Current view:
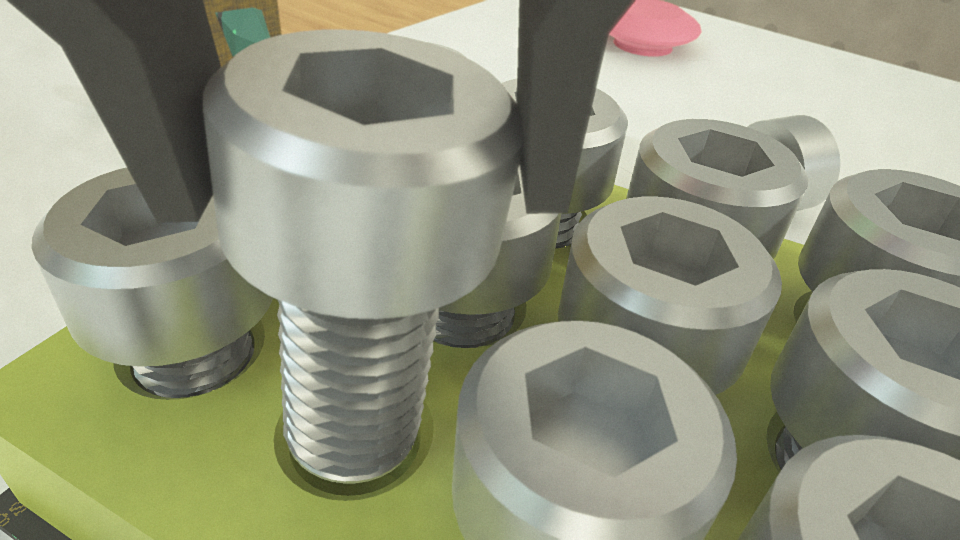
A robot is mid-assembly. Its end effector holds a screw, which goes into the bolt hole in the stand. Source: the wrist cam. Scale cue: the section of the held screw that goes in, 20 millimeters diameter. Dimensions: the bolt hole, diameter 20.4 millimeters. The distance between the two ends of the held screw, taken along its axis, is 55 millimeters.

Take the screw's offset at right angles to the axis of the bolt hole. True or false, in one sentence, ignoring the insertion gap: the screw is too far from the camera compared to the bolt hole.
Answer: False, it is not too far from the camera.

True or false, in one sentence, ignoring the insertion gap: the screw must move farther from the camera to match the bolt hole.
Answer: True, it must move farther from the camera.

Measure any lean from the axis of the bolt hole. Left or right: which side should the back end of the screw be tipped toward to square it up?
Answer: Left
